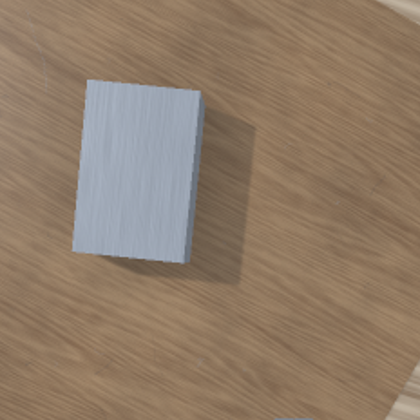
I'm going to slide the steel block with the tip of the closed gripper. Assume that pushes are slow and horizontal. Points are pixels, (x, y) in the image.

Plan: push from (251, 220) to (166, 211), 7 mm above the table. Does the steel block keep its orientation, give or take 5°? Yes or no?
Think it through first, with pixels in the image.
In the image, it goes mostly left.
The center of mass is at (141, 175).
The push's line passes below the center of mass.
Pushing left, below the center of mass, turns it clockwise.
Answer: No
